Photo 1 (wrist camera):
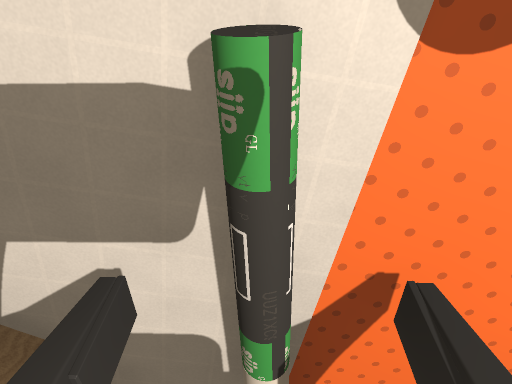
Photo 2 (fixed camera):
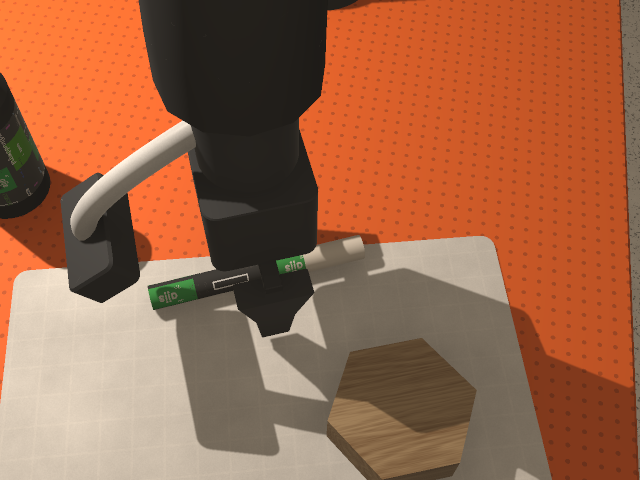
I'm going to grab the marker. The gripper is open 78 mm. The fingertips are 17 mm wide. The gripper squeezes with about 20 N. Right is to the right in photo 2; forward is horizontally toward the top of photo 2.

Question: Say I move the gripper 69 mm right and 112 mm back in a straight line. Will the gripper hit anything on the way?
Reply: Yes
